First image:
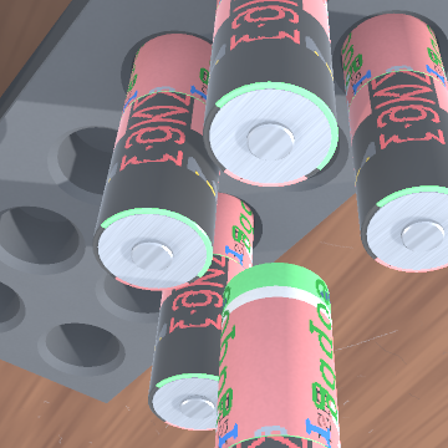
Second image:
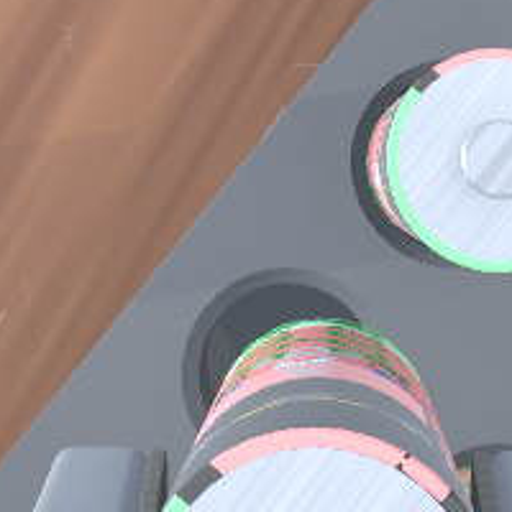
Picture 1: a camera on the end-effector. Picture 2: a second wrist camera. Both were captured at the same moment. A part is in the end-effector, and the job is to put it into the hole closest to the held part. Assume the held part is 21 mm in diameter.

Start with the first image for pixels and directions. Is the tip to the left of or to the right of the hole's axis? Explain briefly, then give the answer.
Tip at (276, 297), hole at (294, 151)
Gap along the axis ≈ 44.4 mm
Pushed straight in, it lands at (276, 152)
Its miss has a component of 17.6 px to the left
Scale that way ≈ 4.21 px/mm
Offset = 17.6 / 4.21 = 4.2 mm
=> Left
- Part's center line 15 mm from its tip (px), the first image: (276, 360)
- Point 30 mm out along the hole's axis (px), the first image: (296, 244)
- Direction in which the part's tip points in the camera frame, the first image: [-0.01, -0.64, 0.77]
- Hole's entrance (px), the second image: (287, 375)
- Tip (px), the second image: (323, 428)
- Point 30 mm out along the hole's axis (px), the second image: (282, 408)
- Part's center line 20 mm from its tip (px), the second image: (321, 464)
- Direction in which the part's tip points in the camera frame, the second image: [0.04, 0.15, 0.99]
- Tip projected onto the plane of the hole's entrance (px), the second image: (321, 375)
